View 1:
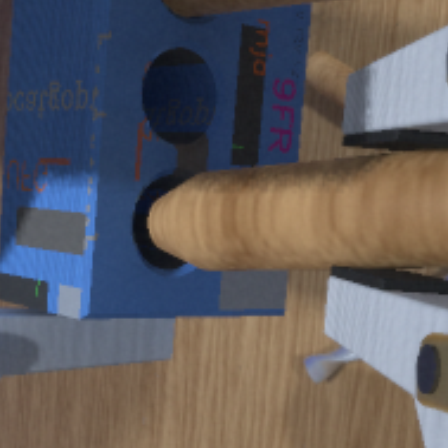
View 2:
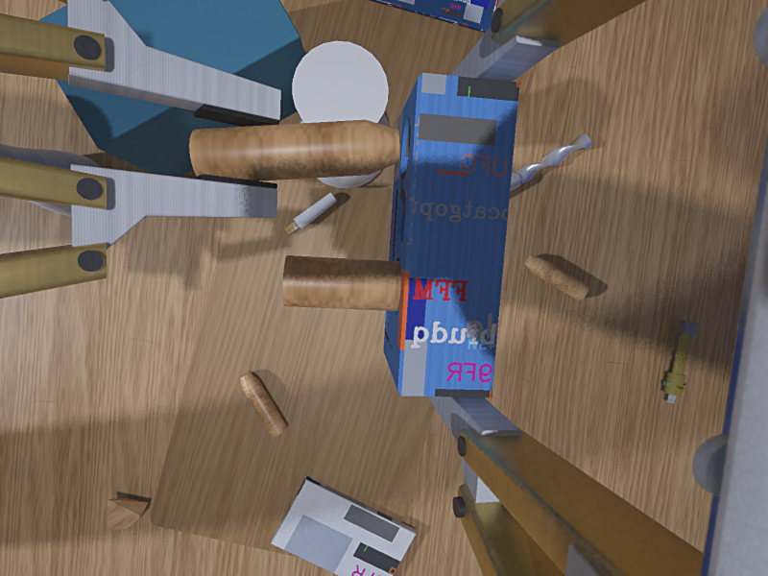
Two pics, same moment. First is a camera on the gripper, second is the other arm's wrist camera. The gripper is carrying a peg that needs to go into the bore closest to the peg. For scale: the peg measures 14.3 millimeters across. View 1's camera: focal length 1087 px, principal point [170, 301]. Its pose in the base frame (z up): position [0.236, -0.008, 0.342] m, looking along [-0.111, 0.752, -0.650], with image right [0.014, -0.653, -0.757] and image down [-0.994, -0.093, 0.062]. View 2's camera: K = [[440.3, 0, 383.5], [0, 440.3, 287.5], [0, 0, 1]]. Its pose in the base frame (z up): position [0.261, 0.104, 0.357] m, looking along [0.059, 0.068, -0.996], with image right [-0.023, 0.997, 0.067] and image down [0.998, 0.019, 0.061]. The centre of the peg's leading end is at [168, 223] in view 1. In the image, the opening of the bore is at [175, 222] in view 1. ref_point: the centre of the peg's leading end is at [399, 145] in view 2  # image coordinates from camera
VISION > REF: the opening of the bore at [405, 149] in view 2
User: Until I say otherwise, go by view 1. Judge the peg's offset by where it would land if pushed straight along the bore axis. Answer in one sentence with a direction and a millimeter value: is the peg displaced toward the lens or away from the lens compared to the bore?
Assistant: It is displaced 3.1 mm toward the lens.

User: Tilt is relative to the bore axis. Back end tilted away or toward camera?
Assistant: away

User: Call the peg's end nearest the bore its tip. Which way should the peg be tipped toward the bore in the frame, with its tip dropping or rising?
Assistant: rising

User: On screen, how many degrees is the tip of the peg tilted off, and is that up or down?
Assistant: 7°, down
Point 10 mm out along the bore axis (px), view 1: [218, 227]
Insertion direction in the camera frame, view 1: [-0.63, -0.12, 0.77]
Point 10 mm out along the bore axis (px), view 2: [369, 146]
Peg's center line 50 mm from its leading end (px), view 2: [214, 156]
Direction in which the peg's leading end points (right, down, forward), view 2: [1.00, -0.05, -0.01]
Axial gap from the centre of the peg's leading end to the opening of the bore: 2.2 mm
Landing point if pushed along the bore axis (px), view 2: [406, 146]
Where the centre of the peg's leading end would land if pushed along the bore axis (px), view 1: [159, 222]
